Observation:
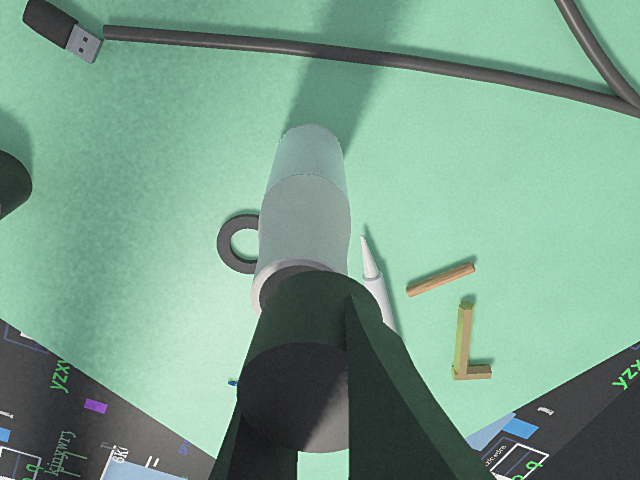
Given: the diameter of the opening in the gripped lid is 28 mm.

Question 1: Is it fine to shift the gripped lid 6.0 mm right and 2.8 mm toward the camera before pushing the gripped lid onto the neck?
Not yet. That move goes the wrong way. Swing the gripped lid's rear end 5° right, pivoting on its leading end. Shift the gripped lid 6.0 mm left and 2.8 mm toward the camera. Then push it straight on.
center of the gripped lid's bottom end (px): (321, 321)
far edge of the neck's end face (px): (299, 338)
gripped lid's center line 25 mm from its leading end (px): (312, 390)
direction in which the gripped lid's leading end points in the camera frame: [0.09, -0.47, 0.88]
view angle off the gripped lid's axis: 37°
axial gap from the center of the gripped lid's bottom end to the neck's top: 5.5 mm
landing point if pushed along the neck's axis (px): (321, 309)
